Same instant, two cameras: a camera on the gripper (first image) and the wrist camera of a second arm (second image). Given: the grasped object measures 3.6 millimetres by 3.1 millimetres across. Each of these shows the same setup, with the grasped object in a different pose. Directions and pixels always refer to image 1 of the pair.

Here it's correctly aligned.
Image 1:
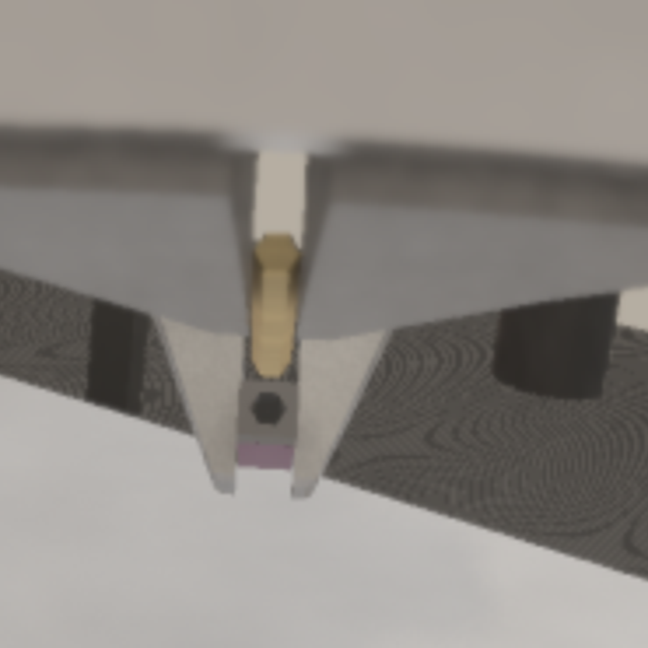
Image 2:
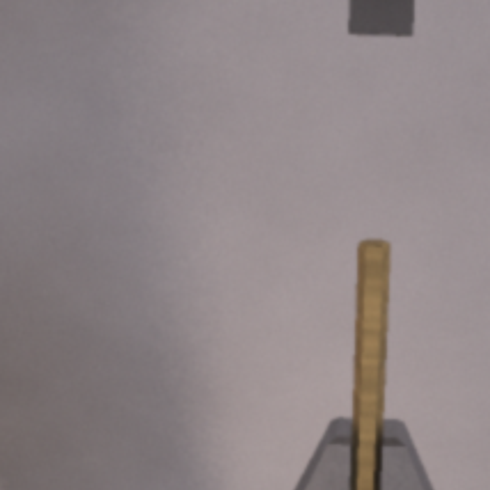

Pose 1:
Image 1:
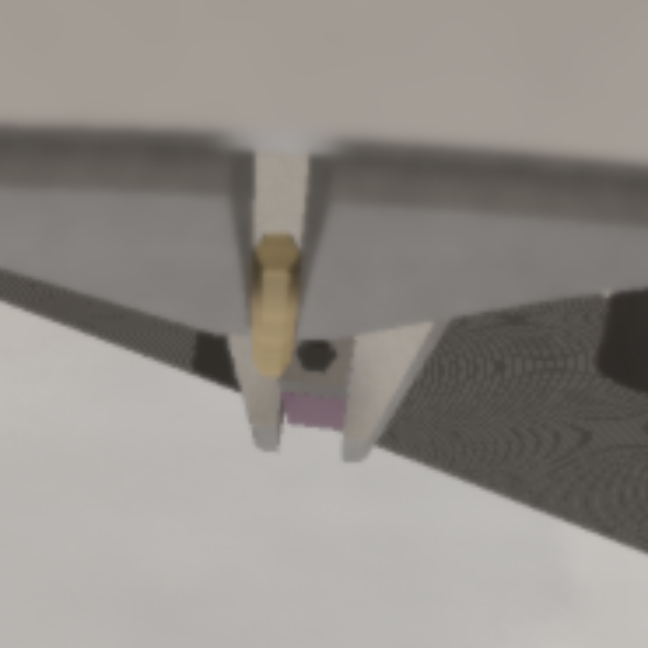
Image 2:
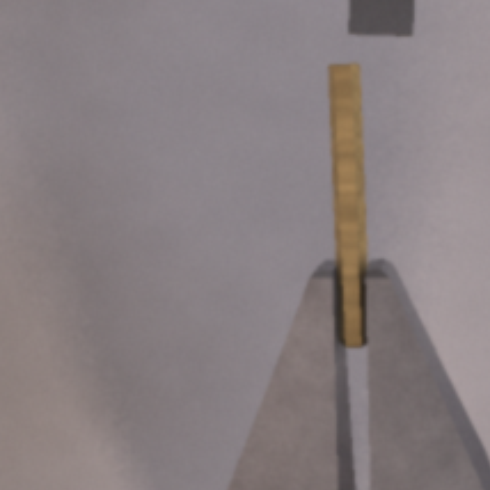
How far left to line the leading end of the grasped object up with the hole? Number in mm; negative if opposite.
-4.2

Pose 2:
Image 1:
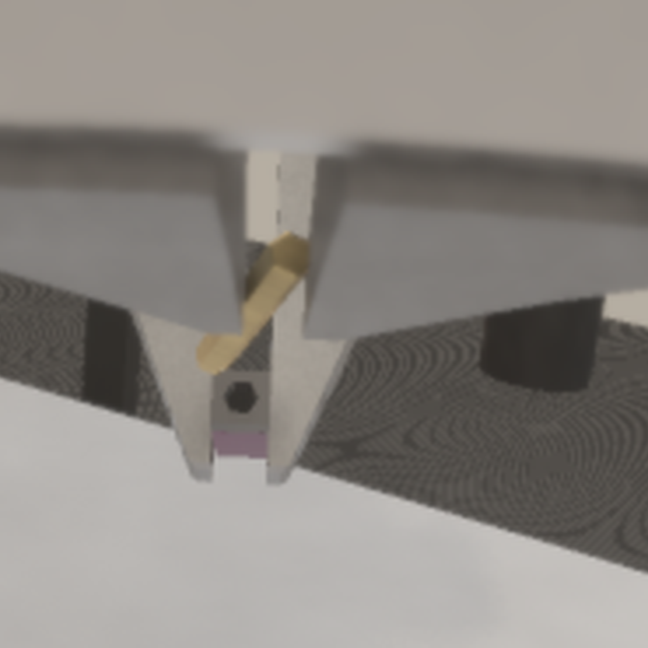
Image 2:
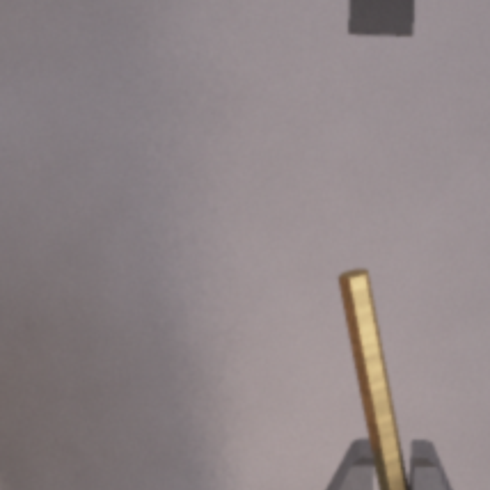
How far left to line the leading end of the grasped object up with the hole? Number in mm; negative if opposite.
-2.4
